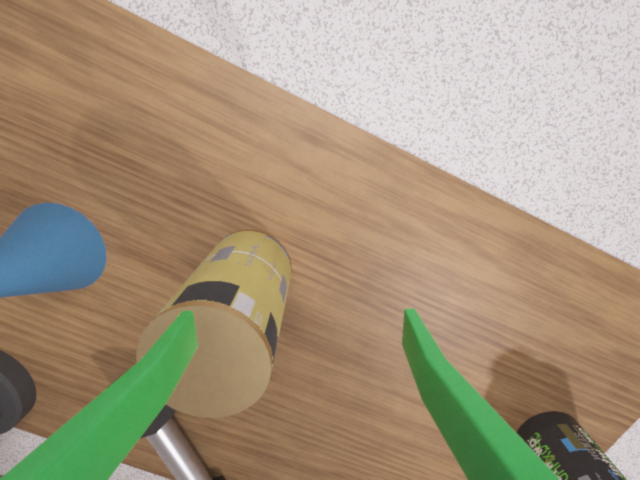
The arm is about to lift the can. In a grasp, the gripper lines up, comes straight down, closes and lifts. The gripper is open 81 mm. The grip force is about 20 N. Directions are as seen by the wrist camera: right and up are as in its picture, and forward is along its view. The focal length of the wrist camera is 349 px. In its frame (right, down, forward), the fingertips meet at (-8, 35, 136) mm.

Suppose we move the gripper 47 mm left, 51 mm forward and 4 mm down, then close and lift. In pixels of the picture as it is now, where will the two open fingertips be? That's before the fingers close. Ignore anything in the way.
(141, 313) and (292, 311)

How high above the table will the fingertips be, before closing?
100 mm

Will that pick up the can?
Yes

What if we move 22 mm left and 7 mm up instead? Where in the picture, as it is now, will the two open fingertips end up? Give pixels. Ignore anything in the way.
(140, 312) and (347, 310)

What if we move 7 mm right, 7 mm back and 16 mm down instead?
(206, 378) and (426, 377)
